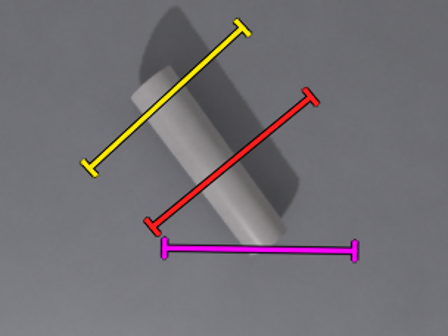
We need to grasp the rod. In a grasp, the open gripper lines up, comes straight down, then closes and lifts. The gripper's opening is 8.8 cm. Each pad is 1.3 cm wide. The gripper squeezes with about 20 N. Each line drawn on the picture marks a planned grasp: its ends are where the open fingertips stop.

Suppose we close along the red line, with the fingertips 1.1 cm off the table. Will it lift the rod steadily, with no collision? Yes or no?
Yes
